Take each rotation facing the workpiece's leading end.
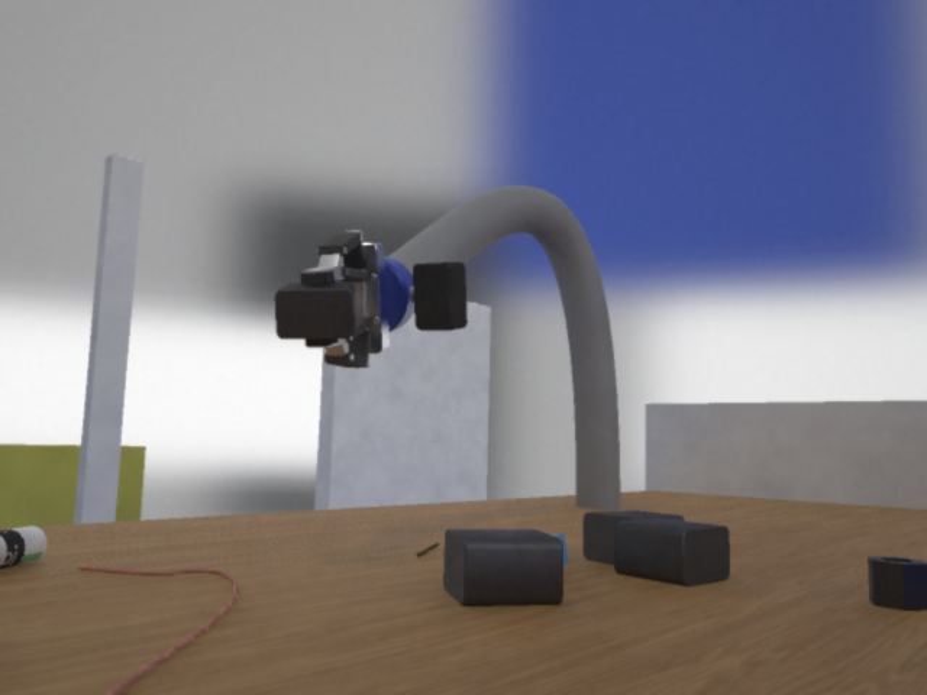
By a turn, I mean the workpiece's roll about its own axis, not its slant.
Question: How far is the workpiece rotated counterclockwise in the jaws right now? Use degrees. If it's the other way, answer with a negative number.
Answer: -2
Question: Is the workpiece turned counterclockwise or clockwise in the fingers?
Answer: Clockwise
